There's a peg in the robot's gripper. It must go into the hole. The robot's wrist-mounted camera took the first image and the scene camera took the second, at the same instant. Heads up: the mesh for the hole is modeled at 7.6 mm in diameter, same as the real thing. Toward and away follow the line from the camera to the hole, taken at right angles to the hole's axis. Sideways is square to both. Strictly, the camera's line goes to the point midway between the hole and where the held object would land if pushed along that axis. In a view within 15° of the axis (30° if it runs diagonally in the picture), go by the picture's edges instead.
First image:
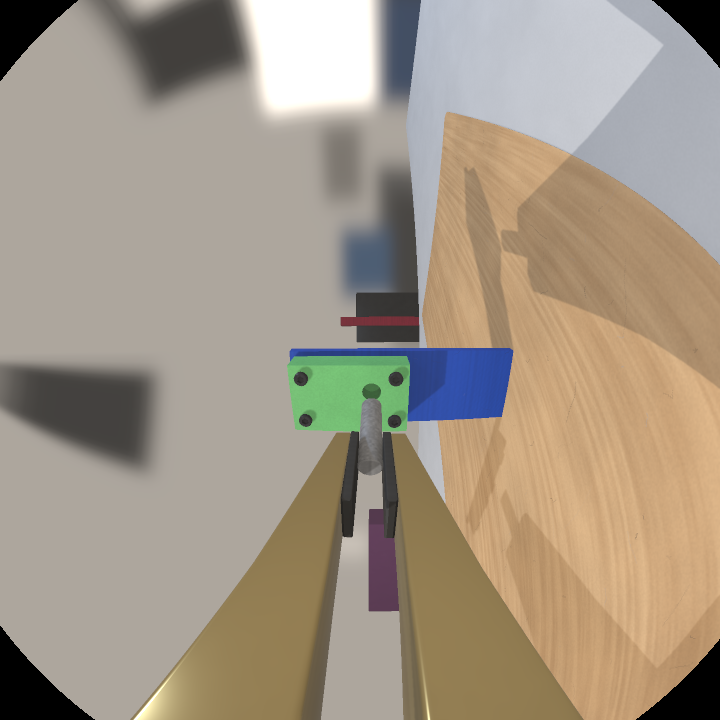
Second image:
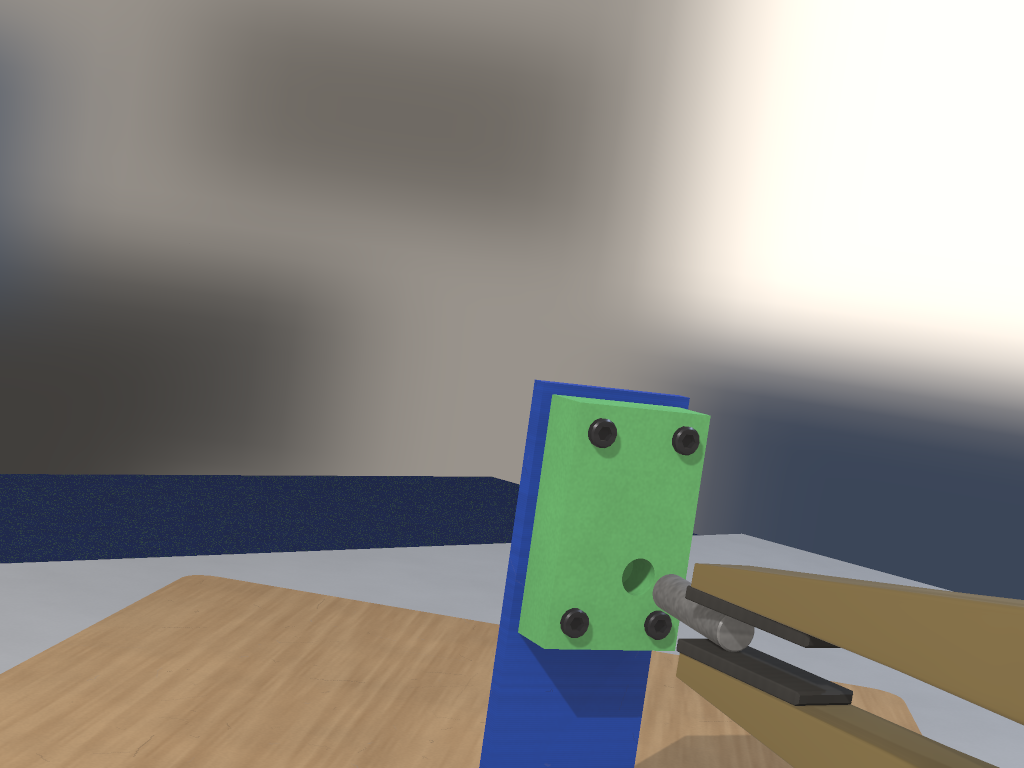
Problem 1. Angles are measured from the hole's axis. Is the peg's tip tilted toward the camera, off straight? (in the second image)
No.

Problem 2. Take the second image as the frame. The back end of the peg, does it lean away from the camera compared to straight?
No

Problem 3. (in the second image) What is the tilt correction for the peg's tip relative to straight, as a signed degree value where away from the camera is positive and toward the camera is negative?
-9°
